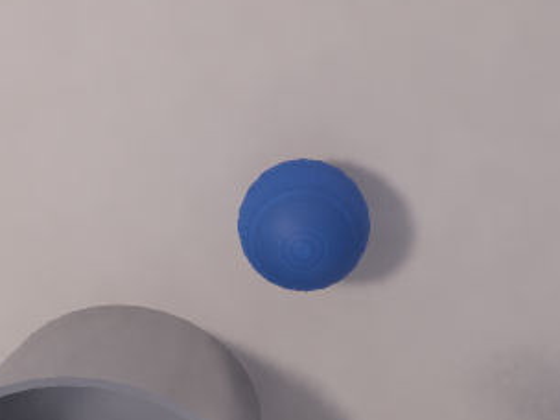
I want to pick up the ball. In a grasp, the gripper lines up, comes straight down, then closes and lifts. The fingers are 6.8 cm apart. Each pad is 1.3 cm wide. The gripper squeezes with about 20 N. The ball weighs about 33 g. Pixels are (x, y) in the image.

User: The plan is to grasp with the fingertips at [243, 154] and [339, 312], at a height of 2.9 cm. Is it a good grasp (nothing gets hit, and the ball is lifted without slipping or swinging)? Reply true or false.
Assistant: true
